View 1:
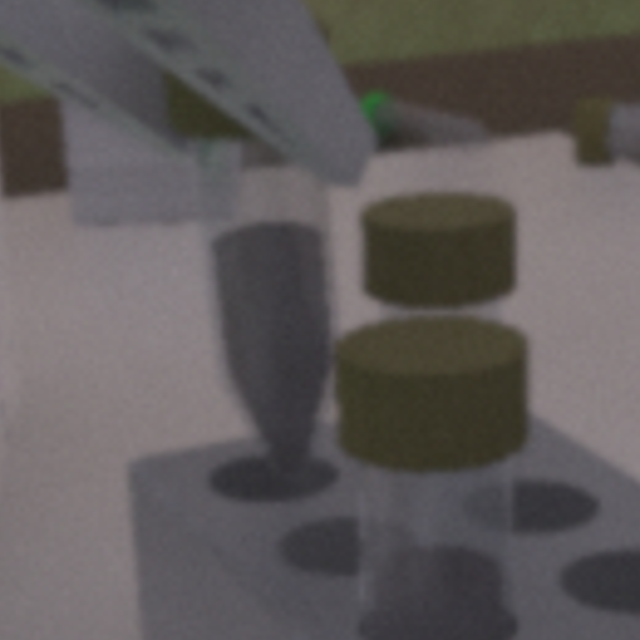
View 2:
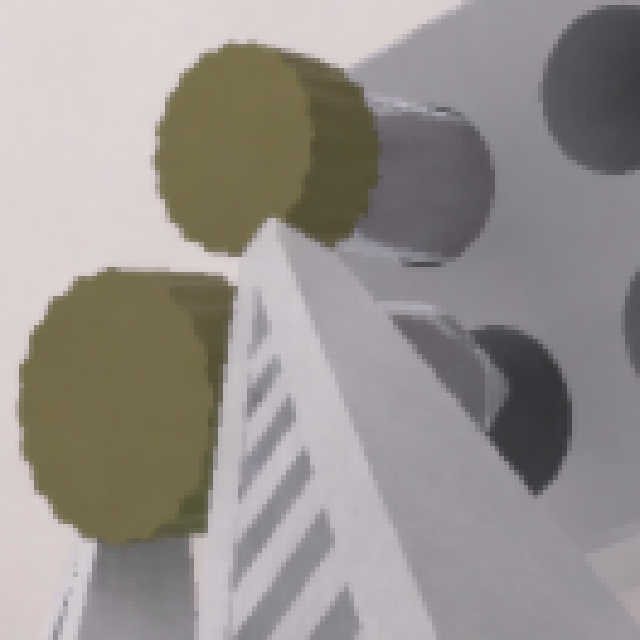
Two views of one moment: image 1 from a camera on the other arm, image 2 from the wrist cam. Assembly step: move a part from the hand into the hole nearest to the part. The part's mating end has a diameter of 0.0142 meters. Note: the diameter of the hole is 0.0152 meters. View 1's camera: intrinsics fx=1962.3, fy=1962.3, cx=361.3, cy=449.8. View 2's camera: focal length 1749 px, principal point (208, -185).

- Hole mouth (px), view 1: (273, 477)
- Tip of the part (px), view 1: (292, 472)
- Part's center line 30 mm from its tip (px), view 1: (264, 223)
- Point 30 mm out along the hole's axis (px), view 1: (258, 222)
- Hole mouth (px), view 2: (497, 414)
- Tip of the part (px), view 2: (490, 387)
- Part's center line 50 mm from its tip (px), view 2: (119, 403)
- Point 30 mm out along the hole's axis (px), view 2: (282, 404)
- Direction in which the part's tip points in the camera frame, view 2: [0.62, 0.22, 0.75]
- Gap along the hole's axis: 0 mm
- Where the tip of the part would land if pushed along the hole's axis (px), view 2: (492, 387)
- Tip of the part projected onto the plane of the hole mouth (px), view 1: (292, 474)
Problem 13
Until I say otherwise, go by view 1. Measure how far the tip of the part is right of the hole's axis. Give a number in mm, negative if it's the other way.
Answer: 2
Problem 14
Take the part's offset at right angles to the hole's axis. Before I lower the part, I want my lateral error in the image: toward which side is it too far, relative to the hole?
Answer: The right.
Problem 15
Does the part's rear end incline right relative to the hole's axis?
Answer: No
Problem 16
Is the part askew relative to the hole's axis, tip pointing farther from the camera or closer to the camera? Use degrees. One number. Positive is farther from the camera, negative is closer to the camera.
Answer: 3
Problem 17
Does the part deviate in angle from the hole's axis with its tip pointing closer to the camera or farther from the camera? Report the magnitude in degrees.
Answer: Farther, 3°
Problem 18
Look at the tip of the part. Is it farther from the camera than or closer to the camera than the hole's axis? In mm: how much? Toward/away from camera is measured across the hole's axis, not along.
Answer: 0 mm
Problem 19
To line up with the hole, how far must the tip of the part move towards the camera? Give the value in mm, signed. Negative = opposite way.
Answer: 0
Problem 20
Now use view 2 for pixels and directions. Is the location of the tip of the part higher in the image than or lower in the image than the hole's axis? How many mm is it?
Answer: Higher, 2 mm
